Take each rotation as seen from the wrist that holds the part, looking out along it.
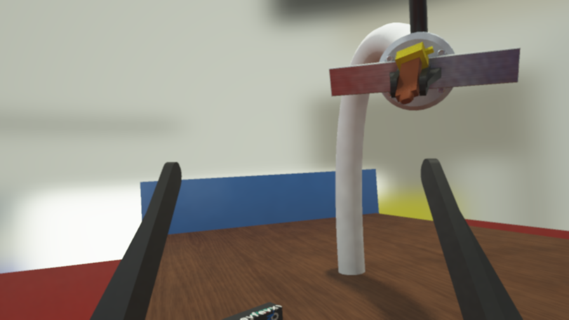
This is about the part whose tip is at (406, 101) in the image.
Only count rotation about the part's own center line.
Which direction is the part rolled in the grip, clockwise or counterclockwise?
clockwise
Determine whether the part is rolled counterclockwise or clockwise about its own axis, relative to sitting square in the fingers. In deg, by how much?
16 degrees clockwise
